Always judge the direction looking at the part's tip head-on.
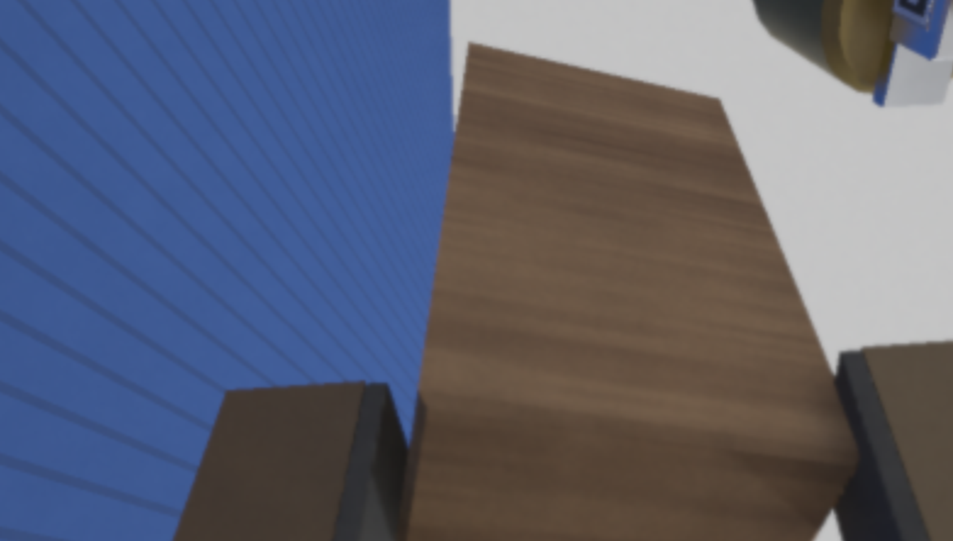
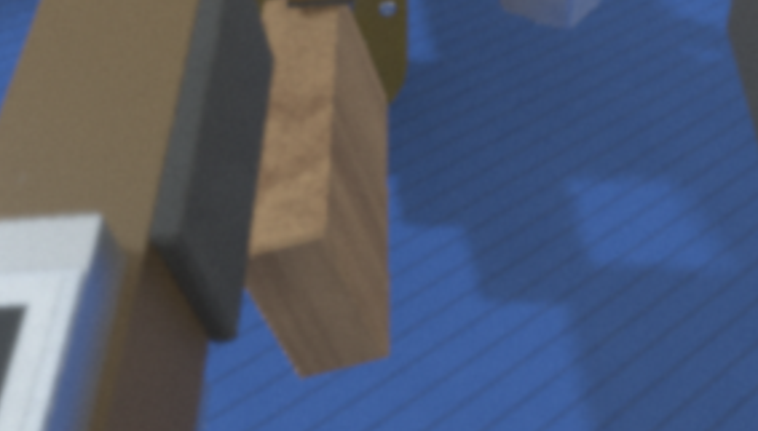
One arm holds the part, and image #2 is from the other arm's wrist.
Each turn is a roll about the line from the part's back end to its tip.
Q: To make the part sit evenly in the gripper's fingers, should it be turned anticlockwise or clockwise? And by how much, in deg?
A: Clockwise, 17°
